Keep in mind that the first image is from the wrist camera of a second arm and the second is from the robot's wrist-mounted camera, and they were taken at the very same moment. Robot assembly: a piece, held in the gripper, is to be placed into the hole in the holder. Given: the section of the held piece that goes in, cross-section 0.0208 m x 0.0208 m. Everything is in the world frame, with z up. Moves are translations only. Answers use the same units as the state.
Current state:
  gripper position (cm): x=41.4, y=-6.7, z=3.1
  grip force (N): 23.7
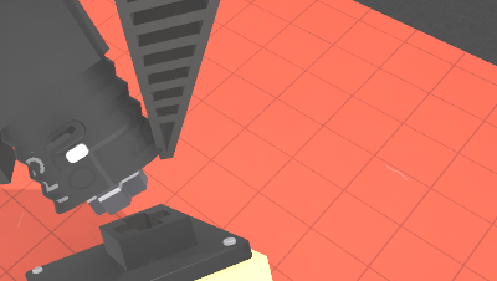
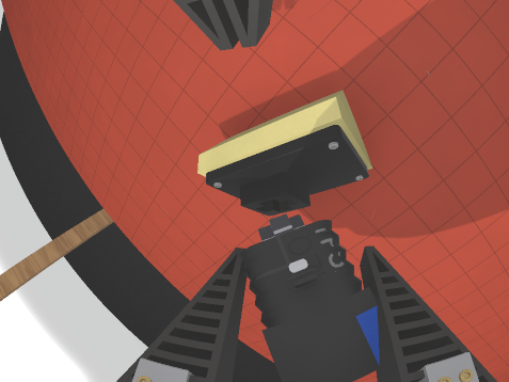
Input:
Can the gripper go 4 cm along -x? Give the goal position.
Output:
x=37.4, y=-6.7, z=3.1

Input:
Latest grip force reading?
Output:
23.7 N
